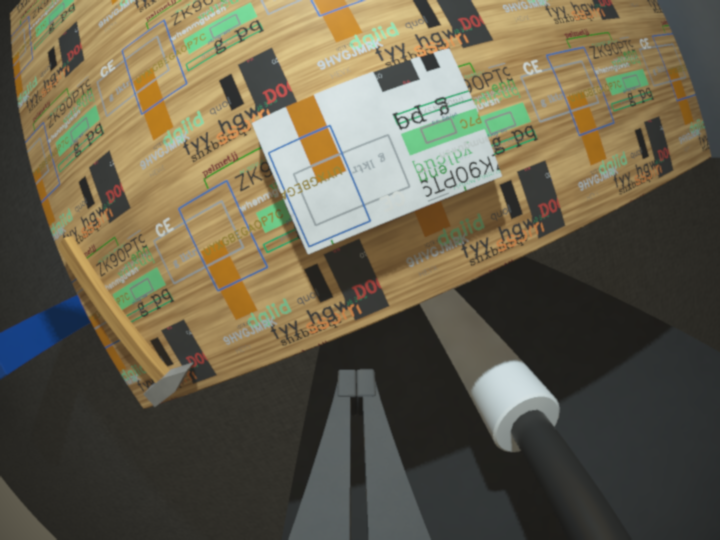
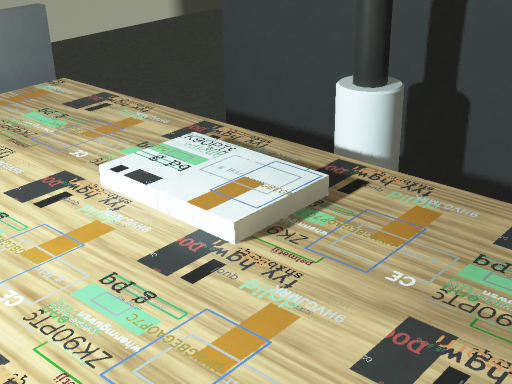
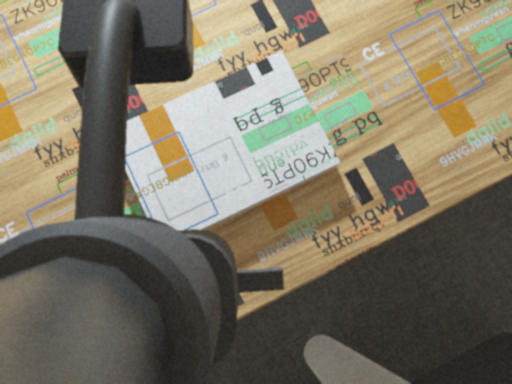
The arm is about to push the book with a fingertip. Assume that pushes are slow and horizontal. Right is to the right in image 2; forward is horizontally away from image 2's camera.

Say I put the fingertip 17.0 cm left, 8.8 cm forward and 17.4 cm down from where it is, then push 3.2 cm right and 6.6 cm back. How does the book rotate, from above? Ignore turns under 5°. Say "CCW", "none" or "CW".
none
